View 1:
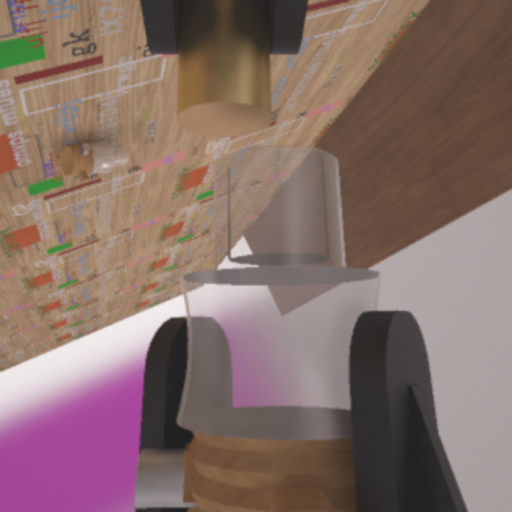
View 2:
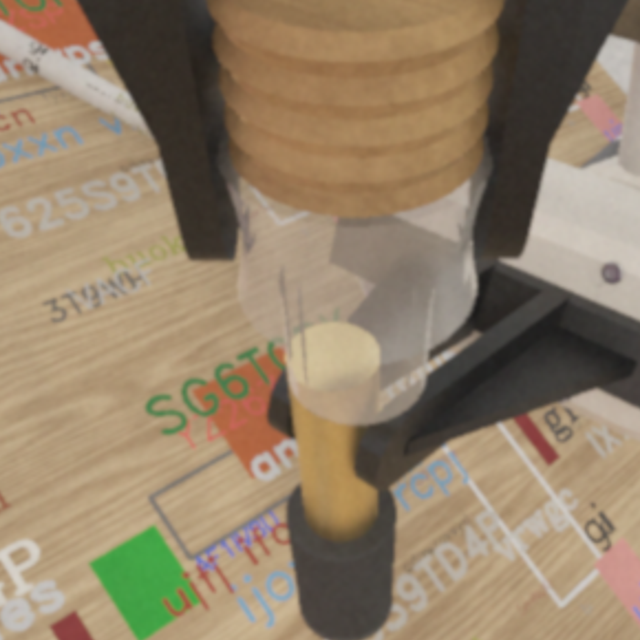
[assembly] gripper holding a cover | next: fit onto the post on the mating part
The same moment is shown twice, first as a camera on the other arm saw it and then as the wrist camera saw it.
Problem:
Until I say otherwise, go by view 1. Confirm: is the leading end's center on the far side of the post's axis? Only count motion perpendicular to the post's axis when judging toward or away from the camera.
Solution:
yes

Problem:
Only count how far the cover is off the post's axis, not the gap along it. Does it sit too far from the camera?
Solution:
Yes.

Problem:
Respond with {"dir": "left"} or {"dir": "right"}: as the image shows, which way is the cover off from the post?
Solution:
{"dir": "right"}

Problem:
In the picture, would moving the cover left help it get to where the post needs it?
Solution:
Yes

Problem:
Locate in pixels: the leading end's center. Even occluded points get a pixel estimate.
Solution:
(275, 164)

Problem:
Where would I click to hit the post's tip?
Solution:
(224, 121)

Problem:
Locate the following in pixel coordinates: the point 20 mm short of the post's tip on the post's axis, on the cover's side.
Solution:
(224, 264)

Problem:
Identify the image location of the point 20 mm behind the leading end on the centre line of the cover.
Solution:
(280, 306)

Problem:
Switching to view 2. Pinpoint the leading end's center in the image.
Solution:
(357, 372)

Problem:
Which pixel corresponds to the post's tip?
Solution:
(333, 355)

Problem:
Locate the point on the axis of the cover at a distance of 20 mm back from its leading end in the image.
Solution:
(356, 252)

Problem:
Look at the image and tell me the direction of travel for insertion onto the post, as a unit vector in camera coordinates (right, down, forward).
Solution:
[0.01, 0.63, 0.78]

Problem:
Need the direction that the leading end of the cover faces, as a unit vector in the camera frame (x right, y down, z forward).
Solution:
[0.00, 0.63, 0.78]

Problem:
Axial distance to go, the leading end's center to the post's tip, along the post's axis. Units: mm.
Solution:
5.1 mm

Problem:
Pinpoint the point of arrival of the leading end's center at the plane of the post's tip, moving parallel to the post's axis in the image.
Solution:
(357, 397)

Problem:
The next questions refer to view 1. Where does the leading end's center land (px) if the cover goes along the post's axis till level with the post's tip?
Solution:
(274, 131)
